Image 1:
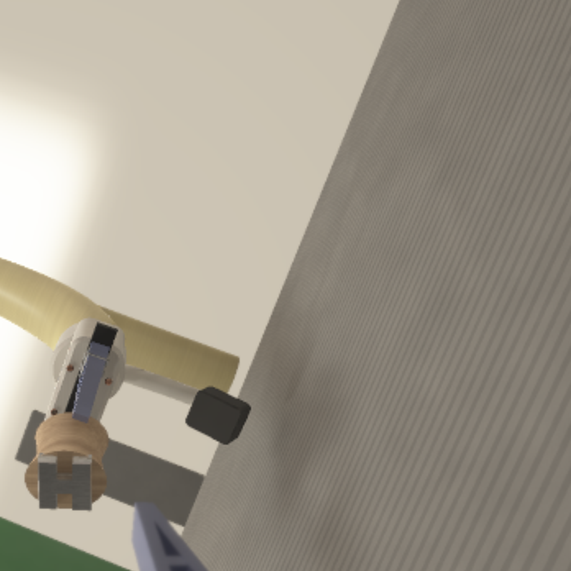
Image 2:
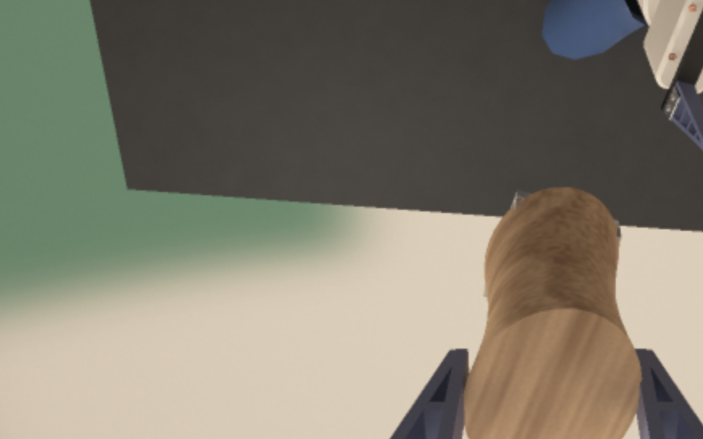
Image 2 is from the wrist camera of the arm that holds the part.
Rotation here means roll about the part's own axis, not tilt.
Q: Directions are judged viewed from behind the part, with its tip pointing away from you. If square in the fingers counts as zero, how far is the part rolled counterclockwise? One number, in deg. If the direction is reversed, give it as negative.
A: -19
